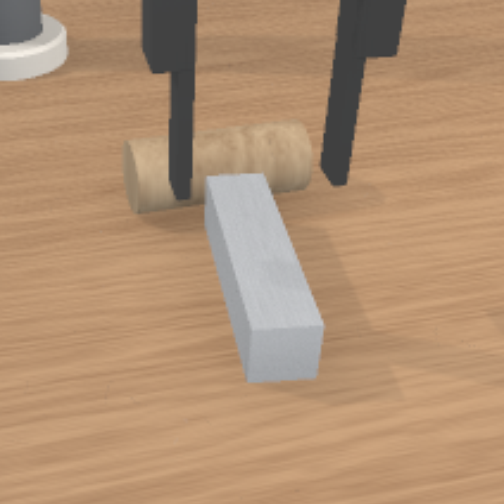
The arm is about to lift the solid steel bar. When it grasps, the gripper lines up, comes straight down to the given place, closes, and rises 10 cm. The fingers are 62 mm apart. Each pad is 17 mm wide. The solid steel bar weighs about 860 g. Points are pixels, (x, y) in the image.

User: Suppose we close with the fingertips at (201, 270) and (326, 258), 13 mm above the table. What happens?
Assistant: It's held firmly, and lifts cleanly.
